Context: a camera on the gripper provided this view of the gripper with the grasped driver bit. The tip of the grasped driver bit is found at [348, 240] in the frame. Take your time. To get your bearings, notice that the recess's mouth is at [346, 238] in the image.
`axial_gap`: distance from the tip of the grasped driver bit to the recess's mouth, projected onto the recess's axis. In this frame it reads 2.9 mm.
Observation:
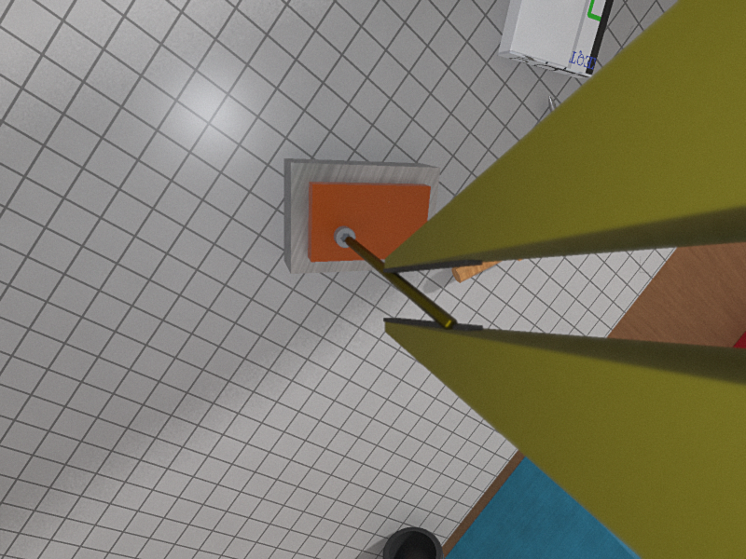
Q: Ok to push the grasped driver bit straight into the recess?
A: No. Turn the grasped driver bit 3° counterclockwise, as seen from its back end. Then guide it straight in.
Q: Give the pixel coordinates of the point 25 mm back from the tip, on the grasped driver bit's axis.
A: [372, 260]
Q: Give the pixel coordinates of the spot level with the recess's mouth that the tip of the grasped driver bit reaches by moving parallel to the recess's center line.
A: [346, 238]
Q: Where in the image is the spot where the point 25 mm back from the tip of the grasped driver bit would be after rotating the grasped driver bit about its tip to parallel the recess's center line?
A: [370, 260]
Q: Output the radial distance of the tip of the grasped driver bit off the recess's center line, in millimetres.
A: 0.1
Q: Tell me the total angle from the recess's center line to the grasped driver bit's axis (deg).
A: 2
